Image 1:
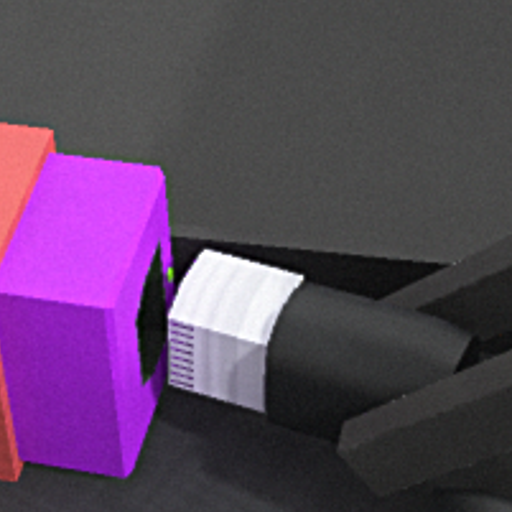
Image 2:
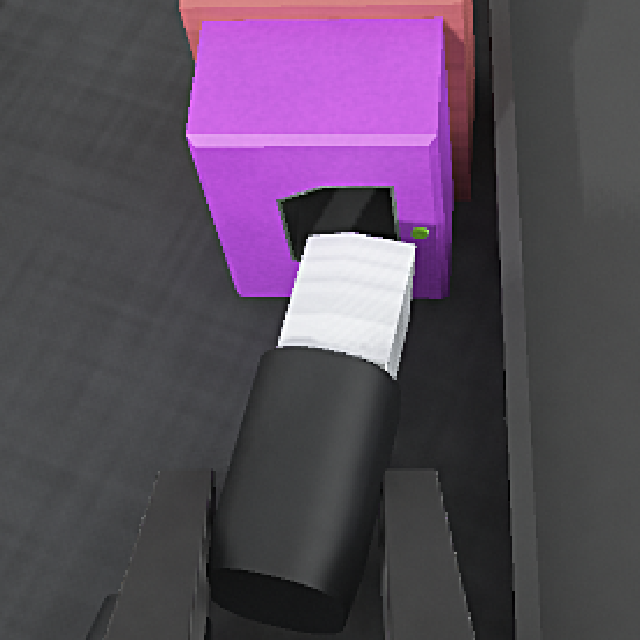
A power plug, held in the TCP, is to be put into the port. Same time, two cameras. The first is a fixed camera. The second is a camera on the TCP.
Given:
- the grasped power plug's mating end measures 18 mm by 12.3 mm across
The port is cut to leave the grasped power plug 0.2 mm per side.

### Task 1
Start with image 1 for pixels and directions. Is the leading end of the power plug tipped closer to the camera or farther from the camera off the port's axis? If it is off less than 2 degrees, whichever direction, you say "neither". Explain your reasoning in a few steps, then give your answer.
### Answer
If it were straight, the power plug would be seen about 77° from end-on
It's seen about 71° from end-on
Its rear end leans 77 - 71 = 6° closer to the camera, so its leading end points farther from the camera
Answer: Farther
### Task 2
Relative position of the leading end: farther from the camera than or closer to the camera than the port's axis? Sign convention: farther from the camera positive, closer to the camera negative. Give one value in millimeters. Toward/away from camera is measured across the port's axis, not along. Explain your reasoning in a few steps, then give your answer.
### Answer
Image 1: leading end at (185, 323), port at (151, 320)
Image 2: leading end at (361, 272), port at (341, 231)
Let g be the gap along the axis, d the offset away from image 1's camera, and s the offset downward in image 1
s ≈ -0.2 mm
In image 1 it looks 4.8 mm out along the axis: 0.97 g + 0.23 d = 4.8
In image 2 it looks 2.7 mm across the axis (right is positive): 0.76 d - 0.64 s = 2.7
Solving: g = 4.1 mm, d = 3.4 mm
Answer: 3.4
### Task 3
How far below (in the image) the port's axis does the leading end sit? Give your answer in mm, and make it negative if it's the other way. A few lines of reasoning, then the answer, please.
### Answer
Leading end at (185, 323), port at (151, 320)
Gap along the axis ≈ 4.2 mm
Pushed straight in, it lands at (157, 319)
Its miss has a component of 1.6 px up in the image
Scale that way ≈ 7.08 px/mm
Offset = 1.6 / 7.08 = 0.2 mm
Answer: -0.2
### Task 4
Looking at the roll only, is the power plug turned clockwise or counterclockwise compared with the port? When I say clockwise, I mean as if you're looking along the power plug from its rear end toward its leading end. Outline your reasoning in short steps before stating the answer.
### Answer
Across its leading end, its midline runs from (184, 275) to (186, 370)
Matched to the port, that would run from (182, 279) to (189, 366)
So it's rolled about 6° clockwise
Answer: Clockwise
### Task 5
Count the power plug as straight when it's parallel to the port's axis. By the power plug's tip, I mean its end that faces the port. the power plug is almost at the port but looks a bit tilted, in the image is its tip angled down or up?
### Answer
its tip is angled up.
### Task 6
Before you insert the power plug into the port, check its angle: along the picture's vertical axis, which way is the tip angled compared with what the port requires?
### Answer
Up
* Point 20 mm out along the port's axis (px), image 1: (291, 341)
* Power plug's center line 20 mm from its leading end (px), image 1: (318, 361)
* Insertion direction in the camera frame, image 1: [-0.94, -0.16, 0.31]
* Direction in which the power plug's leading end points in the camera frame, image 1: [-0.88, -0.28, 0.40]
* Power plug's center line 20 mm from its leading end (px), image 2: (321, 426)
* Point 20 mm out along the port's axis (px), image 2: (329, 385)
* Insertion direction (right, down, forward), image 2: [0.07, -0.86, 0.51]
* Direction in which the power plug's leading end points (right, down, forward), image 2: [0.23, -0.85, 0.48]
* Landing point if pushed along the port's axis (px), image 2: (363, 241)
